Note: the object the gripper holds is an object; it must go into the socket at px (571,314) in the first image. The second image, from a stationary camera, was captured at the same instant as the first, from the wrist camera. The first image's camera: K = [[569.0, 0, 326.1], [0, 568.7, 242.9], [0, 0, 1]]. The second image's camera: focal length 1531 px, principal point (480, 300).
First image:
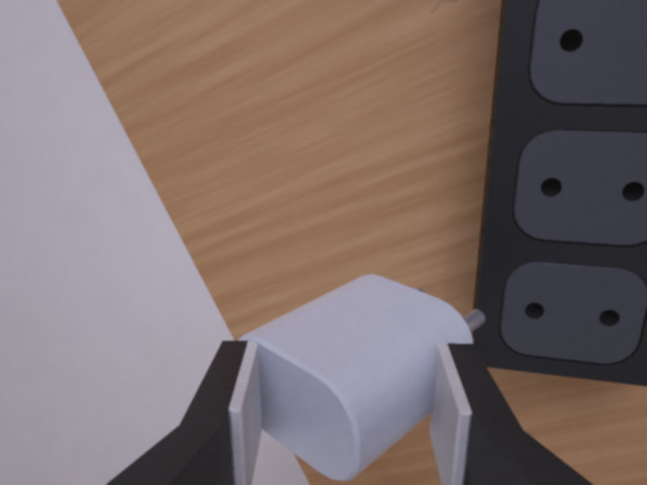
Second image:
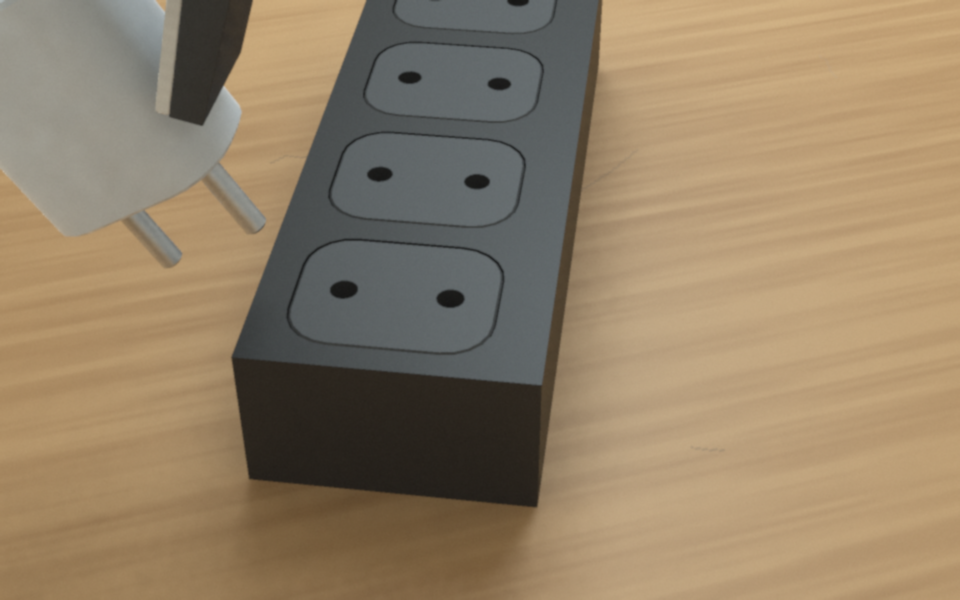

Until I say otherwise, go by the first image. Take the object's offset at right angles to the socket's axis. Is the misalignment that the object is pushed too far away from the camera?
No
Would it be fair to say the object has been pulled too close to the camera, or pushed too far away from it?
pulled
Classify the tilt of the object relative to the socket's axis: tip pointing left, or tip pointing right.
Right
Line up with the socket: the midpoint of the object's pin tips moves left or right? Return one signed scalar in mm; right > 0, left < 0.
31.6
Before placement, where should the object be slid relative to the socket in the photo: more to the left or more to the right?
It should be slid more to the right.
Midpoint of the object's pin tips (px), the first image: (447, 304)
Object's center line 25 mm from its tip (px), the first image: (390, 341)
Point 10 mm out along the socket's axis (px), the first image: (577, 332)
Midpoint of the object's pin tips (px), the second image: (215, 244)
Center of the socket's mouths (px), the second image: (397, 294)
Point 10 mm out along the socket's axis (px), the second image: (394, 249)
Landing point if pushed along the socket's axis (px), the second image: (218, 270)
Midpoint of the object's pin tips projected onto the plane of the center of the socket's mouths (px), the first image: (448, 295)
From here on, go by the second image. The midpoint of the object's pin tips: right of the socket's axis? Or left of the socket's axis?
Left
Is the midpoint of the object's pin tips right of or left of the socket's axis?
Left
